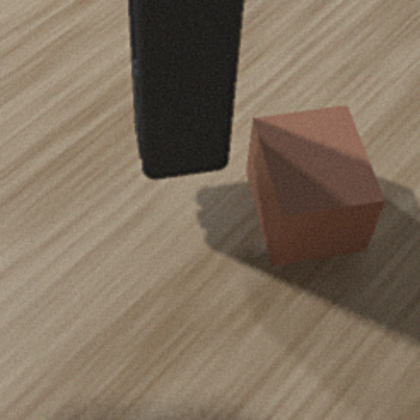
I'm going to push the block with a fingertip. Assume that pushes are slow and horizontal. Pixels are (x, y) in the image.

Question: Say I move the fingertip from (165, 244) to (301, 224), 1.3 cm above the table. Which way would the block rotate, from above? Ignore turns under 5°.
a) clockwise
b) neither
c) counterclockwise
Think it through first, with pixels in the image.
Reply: In the image, it goes mostly right.
The center of mass is at (309, 185). Projected to the push's height, it's at (311, 178).
The push's line passes below the center of mass.
Pushing right, below the center of mass, turns it counterclockwise.
Answer: c
